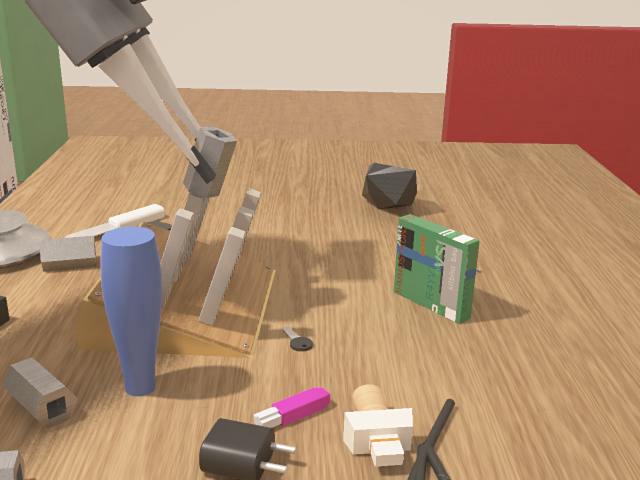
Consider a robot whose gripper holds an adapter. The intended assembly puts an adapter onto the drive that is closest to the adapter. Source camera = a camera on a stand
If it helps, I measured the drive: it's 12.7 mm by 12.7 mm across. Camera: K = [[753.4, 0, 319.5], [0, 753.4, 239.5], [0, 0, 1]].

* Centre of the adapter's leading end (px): [200, 189]
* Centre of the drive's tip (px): [198, 192]
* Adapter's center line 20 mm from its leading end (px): [207, 167]
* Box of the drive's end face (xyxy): [190, 188, 205, 197]
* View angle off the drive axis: 68°
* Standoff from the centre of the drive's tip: 4.4 mm
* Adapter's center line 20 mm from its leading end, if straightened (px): [207, 167]
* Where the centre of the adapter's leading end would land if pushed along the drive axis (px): [199, 194]
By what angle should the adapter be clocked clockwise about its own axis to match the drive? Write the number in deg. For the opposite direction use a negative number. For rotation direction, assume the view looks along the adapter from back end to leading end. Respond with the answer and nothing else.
-30
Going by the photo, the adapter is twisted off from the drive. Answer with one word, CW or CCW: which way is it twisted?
CW
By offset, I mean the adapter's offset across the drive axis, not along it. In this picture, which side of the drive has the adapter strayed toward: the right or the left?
It has strayed toward the right.
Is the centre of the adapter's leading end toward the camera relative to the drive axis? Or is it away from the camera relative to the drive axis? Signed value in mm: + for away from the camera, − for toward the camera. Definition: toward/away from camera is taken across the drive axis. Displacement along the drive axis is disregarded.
-2.2
